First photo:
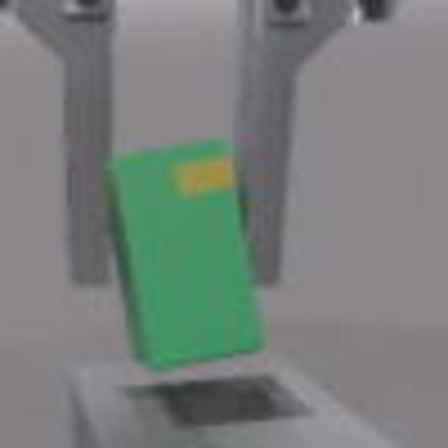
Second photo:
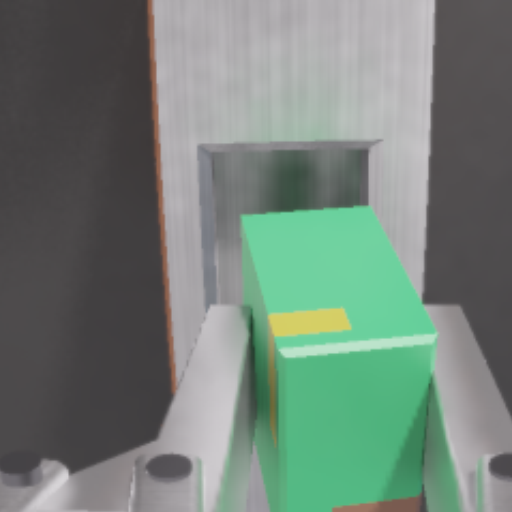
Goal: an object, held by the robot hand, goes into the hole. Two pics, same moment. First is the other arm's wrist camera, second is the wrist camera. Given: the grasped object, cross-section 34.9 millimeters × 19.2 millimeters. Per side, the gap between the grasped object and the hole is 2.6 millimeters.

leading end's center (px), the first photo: (196, 357)
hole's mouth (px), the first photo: (210, 400)
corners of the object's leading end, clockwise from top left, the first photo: (138, 363), (232, 344), (261, 351), (156, 372)
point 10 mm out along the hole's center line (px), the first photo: (207, 343)
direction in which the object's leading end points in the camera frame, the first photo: [0.19, 0.98, -0.05]
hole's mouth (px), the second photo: (292, 273)
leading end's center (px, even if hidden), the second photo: (304, 309)
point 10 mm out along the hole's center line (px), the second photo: (295, 300)
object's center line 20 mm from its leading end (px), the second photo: (330, 384)
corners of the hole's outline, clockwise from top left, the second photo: (210, 156), (370, 152), (365, 378), (221, 383)
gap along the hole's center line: 0.007 m
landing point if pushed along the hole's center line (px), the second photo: (302, 289)
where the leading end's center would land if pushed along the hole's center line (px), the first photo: (199, 398)

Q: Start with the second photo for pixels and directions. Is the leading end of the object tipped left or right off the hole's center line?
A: left

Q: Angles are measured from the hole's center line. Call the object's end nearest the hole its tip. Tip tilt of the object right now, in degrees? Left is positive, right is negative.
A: +6°

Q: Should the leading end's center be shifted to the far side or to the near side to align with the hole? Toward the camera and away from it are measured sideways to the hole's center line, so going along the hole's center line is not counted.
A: near side

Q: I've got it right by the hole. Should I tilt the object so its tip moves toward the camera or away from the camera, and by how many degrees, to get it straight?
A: Tip away from the camera, 6°

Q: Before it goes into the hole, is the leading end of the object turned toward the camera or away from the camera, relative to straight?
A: toward

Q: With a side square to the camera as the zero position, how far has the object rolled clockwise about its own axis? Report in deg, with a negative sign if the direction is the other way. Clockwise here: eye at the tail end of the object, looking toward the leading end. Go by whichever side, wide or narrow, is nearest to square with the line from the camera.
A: 16

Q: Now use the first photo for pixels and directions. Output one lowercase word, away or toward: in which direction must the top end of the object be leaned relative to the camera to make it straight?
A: toward

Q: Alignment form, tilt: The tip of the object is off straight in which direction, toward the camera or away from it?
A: The tip is off straight by 5° toward the camera.
